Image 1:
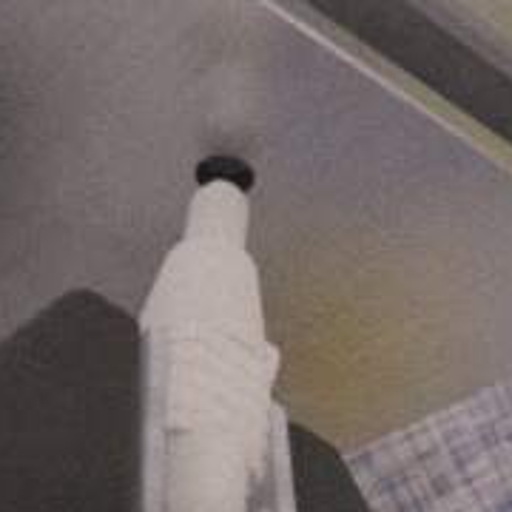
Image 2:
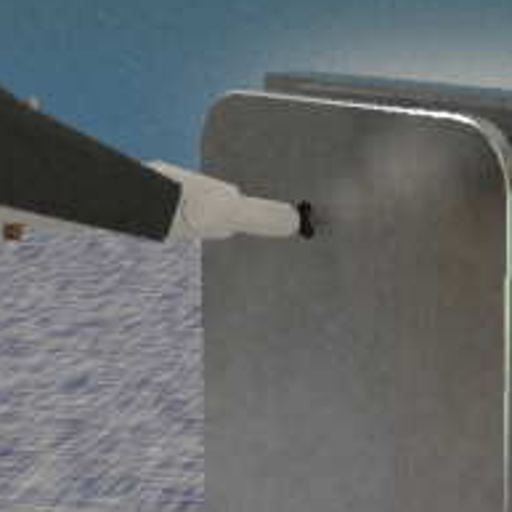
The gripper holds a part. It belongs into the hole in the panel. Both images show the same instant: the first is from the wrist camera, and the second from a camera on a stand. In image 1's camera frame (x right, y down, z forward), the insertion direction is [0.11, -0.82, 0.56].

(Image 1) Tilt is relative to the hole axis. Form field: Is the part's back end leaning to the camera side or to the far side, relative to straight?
The back end leans 15° to the camera side.

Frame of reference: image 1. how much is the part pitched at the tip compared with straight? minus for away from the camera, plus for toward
-15°

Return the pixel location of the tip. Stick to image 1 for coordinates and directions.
[221, 196]

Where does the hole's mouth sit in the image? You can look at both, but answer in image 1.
[224, 176]

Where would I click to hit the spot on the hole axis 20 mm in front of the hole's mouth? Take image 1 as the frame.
[201, 348]

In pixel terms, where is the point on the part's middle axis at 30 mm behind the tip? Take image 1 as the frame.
[189, 417]

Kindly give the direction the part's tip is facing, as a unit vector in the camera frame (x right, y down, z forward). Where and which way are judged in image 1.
[0.09, -0.65, 0.75]

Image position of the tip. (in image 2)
[294, 222]

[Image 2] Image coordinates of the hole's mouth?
[306, 219]

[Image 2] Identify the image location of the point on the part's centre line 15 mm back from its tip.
[212, 209]

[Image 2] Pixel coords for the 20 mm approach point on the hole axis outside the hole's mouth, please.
[205, 232]

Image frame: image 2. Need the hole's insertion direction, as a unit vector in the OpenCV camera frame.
[0.80, -0.09, 0.60]

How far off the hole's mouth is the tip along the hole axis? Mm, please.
2.5 mm

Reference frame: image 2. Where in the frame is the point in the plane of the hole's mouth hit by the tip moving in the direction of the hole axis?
[306, 220]

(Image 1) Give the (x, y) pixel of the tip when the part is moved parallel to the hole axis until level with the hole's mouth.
[223, 176]

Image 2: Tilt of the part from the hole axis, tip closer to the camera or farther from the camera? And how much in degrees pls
Closer, 6°

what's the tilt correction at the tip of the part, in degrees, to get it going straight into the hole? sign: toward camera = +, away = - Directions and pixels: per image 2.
-6°

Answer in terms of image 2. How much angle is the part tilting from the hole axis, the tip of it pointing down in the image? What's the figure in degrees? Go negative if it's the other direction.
14

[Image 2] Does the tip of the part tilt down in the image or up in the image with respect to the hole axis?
Down
